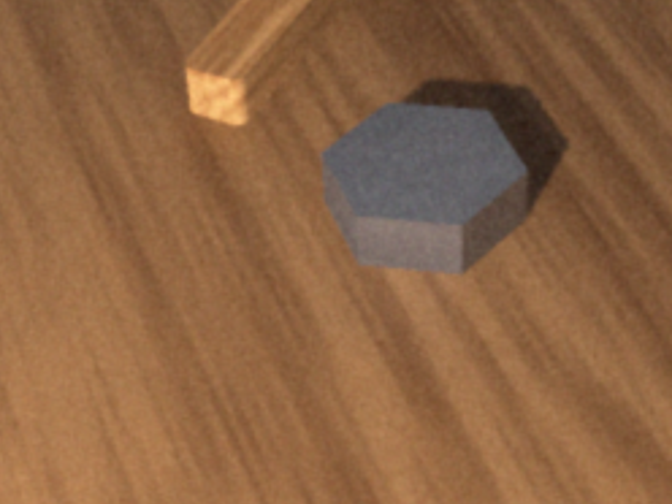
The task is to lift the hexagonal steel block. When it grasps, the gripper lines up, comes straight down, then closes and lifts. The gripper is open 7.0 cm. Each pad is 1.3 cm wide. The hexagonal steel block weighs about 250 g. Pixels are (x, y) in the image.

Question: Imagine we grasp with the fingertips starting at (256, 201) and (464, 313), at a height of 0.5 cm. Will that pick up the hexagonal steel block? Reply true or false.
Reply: false
